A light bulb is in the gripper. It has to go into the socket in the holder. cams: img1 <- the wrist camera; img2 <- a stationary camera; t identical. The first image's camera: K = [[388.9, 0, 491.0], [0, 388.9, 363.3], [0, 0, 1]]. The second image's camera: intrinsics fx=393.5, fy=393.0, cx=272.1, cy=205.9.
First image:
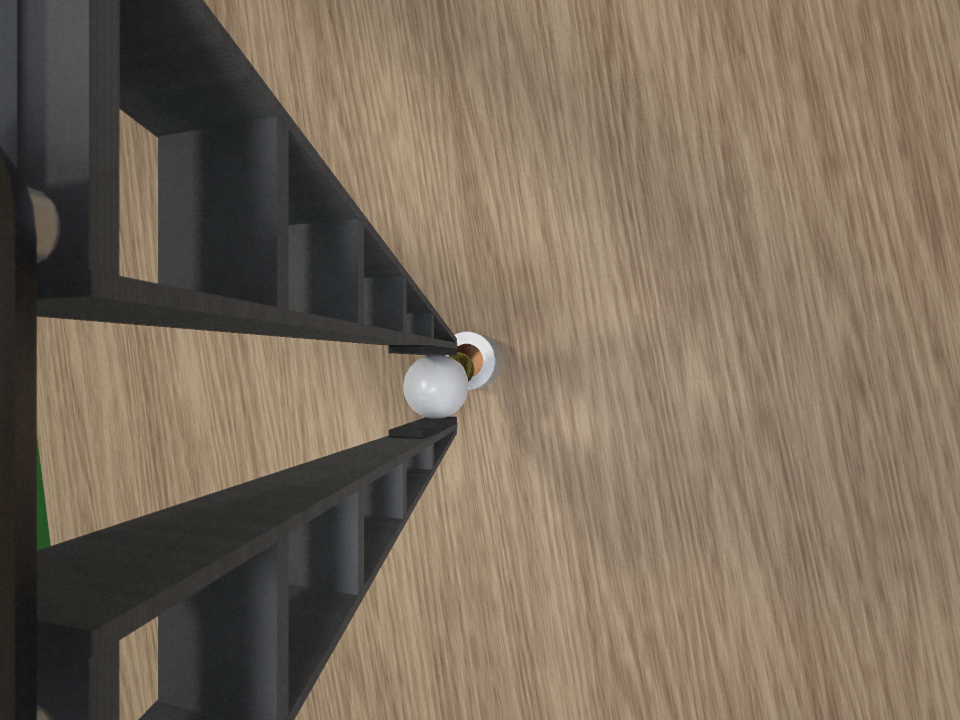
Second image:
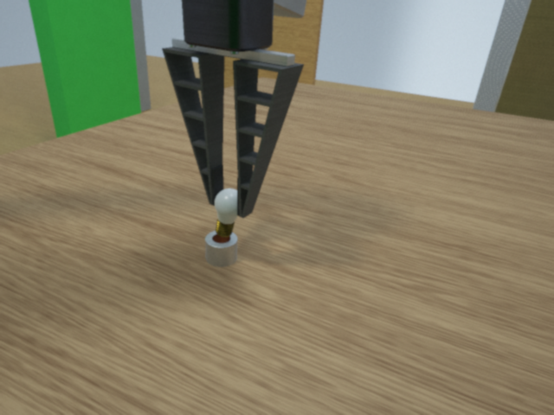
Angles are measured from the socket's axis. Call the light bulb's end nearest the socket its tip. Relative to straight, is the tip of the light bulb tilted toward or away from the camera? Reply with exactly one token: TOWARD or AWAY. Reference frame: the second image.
AWAY
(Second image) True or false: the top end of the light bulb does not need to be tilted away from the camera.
False
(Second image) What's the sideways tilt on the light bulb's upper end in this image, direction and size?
Right, 9°
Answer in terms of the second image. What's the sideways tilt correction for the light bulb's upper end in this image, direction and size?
Left, 9°
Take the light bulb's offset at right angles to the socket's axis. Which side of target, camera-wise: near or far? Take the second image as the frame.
Near.
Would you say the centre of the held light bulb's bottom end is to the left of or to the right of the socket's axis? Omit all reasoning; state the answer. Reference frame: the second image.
Right
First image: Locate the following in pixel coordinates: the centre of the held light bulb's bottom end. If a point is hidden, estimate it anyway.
(459, 368)
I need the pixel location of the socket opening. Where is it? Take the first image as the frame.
(466, 360)
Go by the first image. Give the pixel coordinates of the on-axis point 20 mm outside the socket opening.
(452, 360)
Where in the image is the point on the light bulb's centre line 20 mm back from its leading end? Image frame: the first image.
(444, 380)
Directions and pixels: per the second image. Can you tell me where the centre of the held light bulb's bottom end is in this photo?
(223, 231)
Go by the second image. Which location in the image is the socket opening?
(221, 238)
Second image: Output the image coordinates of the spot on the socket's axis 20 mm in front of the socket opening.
(221, 217)
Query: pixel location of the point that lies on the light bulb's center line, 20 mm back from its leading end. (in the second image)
(227, 212)
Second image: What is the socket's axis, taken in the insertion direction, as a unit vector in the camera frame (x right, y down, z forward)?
[-0.06, 0.88, 0.47]
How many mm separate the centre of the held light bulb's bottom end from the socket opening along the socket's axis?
7.9 mm
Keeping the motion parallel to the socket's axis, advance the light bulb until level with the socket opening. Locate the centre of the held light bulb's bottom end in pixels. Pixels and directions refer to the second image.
(223, 240)
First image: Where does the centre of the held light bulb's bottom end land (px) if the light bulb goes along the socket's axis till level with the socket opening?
(464, 368)
